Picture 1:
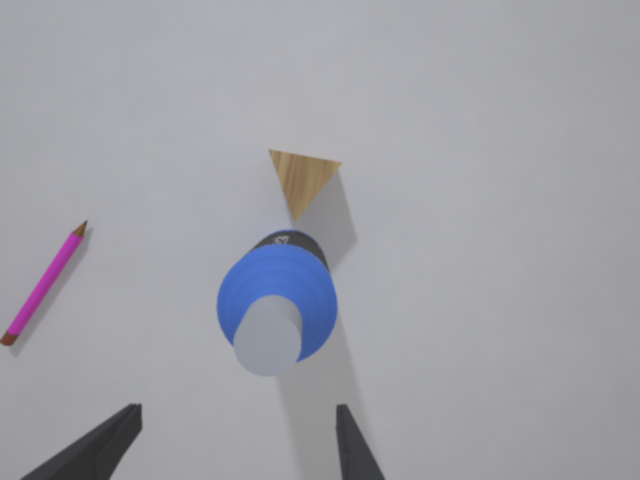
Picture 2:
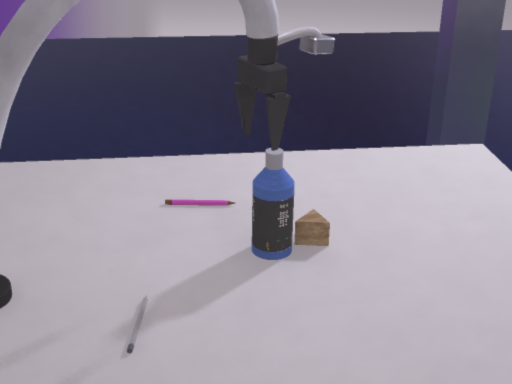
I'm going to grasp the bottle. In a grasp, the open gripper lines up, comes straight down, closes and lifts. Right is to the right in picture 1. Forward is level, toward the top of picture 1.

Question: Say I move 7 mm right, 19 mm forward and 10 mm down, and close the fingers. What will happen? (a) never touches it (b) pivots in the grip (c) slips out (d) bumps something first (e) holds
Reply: a

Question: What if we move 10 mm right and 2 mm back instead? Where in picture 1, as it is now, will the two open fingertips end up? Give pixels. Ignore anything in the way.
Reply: (169, 420) and (361, 420)

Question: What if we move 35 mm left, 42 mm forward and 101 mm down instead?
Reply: (152, 261) and (268, 263)

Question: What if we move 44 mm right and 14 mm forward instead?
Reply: (262, 378) and (453, 379)

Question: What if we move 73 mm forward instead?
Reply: (131, 218) and (336, 222)
